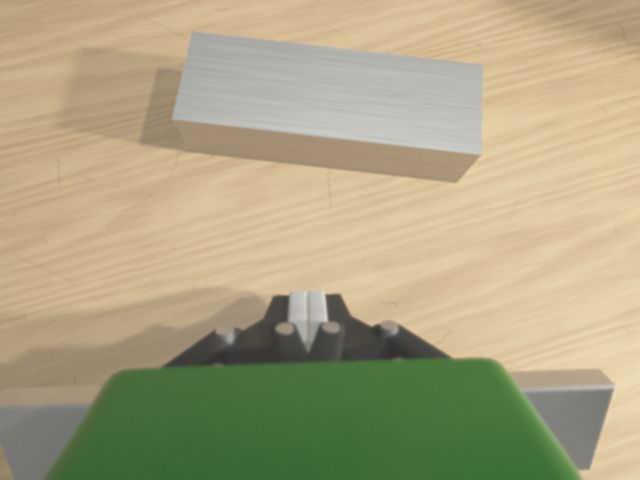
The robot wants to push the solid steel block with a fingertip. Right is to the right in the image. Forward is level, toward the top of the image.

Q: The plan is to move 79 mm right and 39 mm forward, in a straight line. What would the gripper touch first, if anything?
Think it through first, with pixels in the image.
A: Path of the gripper's tip: [307, 312] to [536, 199]
Height above the table: 12 mm to 11 mm
Nothing is in the way.
Answer: Nothing
